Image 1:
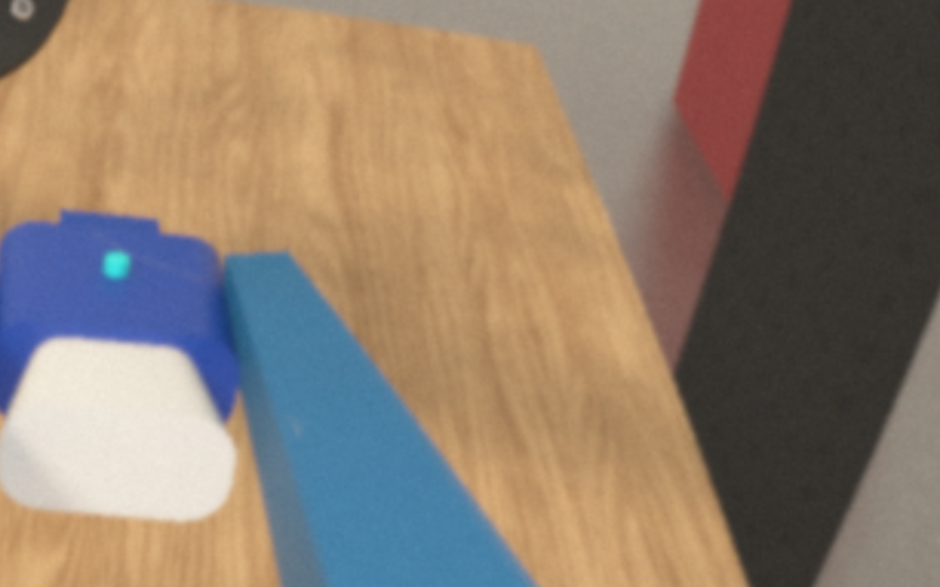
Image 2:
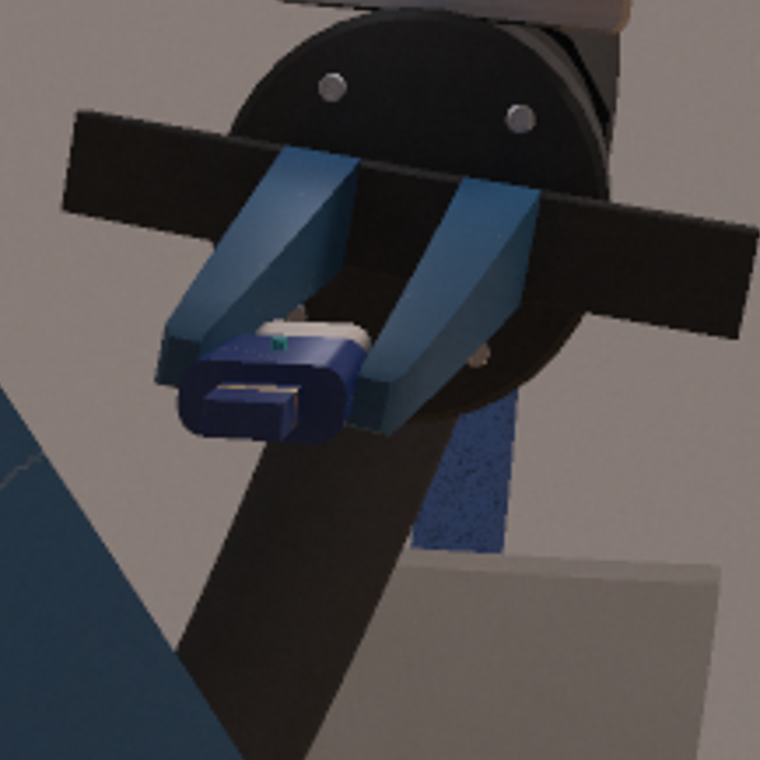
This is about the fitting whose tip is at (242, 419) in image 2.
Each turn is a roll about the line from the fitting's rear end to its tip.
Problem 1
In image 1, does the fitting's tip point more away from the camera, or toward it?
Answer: Away

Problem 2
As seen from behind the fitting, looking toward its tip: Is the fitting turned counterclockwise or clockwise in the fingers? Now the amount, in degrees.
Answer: Clockwise, 9.1 degrees

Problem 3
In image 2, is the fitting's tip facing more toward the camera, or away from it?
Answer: Toward
